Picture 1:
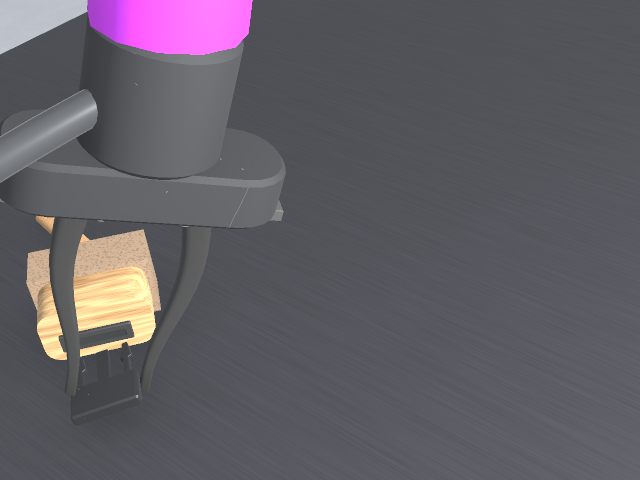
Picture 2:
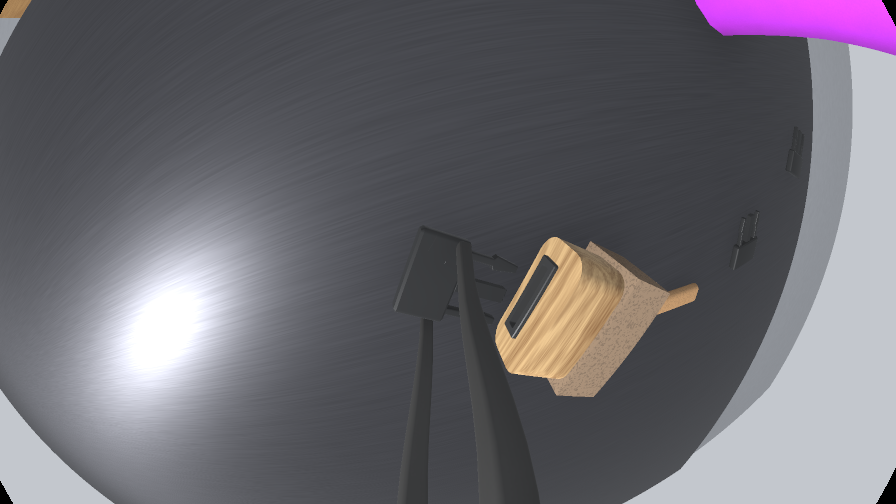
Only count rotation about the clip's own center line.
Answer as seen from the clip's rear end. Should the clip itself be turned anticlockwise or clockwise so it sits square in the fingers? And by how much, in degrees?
clockwise, 27°
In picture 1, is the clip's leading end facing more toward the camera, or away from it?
away
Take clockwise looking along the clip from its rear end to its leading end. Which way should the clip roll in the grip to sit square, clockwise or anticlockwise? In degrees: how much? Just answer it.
clockwise, 27°
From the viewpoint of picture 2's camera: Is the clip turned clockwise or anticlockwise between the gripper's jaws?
anticlockwise
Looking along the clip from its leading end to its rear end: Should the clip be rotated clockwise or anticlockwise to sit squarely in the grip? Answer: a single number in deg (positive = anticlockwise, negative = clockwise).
27
